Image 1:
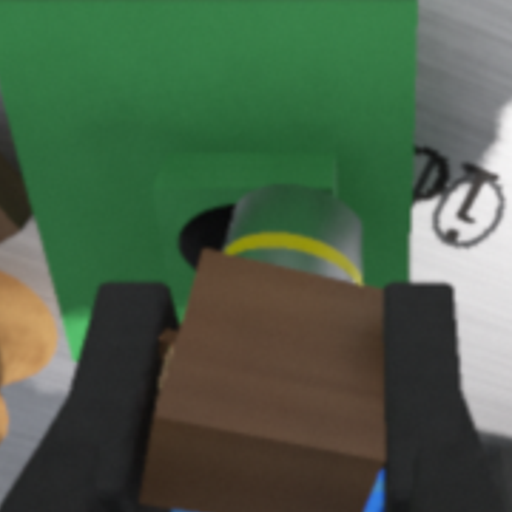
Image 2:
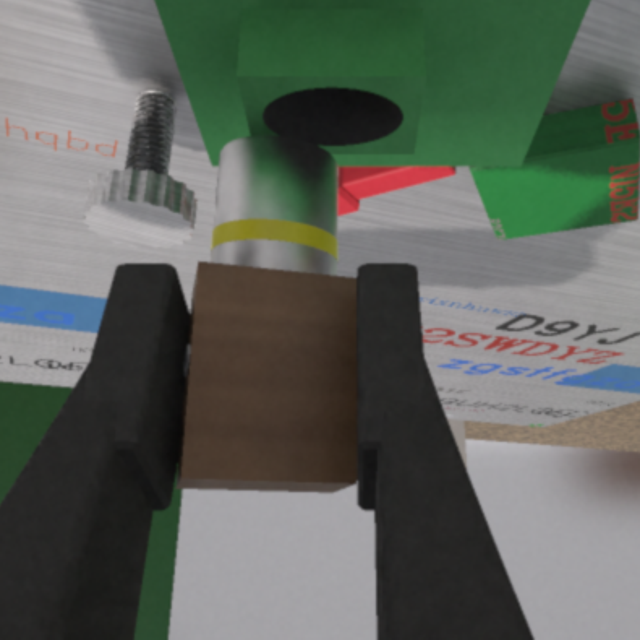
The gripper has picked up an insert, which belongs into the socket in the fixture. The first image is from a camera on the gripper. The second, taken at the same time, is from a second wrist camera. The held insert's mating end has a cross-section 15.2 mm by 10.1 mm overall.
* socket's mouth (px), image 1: (247, 246)
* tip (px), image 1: (299, 221)
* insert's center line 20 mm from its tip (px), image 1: (283, 325)
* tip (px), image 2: (280, 157)
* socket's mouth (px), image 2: (333, 118)
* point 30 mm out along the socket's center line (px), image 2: (329, 357)
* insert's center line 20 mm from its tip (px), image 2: (272, 305)
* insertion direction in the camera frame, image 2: [0.00, -0.91, 0.41]
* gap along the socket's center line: 2.5 mm
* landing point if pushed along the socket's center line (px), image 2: (280, 141)
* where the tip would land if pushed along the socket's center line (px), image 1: (301, 211)
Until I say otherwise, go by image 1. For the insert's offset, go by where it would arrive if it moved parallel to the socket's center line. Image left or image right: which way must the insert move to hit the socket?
Image left
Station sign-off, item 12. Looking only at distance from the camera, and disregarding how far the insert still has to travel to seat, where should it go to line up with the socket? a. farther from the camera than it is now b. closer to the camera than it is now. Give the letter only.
a
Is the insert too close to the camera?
Yes.
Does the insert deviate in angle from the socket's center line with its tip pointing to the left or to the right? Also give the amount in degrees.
0°
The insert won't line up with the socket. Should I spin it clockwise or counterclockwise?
Spin it 16° counterclockwise.
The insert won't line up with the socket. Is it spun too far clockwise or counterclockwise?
It's spun 16° too far clockwise.
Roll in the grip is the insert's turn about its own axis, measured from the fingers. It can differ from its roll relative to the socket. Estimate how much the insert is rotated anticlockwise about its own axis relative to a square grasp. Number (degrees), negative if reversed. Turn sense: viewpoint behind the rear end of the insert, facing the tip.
-16
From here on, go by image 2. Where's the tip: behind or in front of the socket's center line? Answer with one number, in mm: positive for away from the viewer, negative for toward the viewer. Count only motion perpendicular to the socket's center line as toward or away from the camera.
+5.5
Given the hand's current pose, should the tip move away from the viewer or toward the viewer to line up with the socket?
toward
